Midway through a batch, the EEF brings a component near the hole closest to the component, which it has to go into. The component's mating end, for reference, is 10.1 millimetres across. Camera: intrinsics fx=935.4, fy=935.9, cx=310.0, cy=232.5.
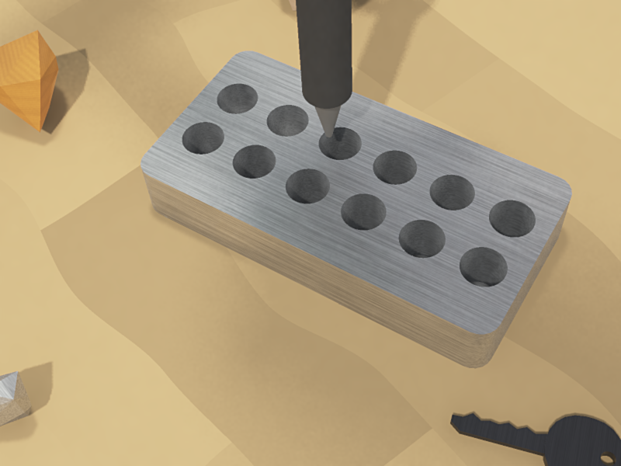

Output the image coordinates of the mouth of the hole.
(340, 143)
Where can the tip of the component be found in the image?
(329, 134)
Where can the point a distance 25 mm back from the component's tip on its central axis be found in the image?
(326, 76)
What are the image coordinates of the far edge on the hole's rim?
(339, 127)
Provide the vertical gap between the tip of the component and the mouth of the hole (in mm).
6.8 mm
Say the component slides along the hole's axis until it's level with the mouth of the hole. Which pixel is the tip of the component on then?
(329, 149)
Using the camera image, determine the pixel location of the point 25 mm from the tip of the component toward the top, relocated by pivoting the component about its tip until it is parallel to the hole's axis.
(327, 76)
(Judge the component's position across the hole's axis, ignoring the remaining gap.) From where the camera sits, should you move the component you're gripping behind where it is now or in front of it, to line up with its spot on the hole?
Behind
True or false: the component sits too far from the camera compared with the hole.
False
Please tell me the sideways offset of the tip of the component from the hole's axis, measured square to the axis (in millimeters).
4.0 mm
